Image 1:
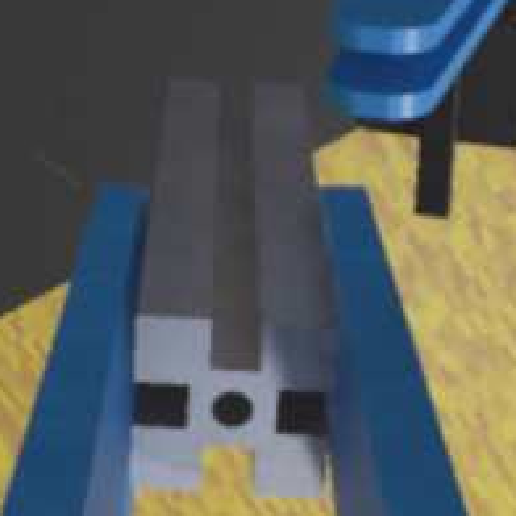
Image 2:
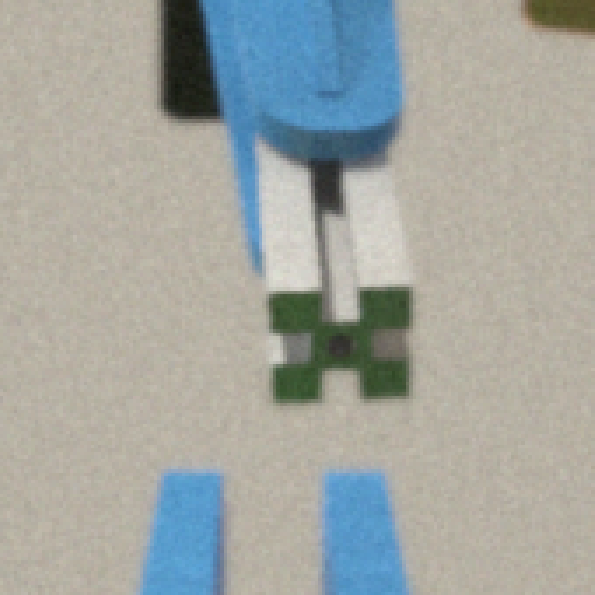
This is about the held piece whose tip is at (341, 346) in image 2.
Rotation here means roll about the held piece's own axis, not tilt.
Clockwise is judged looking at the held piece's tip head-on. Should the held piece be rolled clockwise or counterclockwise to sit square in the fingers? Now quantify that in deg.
Clockwise, 3.5°

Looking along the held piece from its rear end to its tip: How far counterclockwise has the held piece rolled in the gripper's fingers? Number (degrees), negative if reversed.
-3.5

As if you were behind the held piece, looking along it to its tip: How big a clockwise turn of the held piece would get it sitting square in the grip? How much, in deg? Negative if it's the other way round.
-3.5

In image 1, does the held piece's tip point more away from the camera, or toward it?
Away
